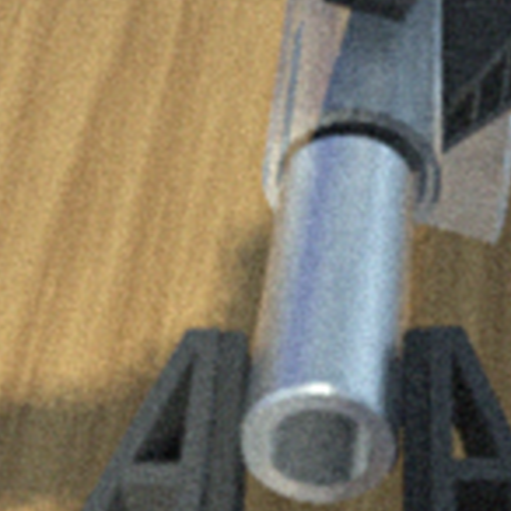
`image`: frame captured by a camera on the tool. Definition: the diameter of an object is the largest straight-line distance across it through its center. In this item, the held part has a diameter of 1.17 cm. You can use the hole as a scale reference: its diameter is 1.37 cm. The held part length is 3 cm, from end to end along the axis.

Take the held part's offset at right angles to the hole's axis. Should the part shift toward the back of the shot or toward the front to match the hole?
Toward the back

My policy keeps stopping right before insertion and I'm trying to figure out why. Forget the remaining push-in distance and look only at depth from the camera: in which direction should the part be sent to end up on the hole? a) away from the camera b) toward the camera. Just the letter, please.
a

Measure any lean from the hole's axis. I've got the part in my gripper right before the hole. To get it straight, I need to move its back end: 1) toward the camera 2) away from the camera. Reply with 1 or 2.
2

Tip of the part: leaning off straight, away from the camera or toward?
Away
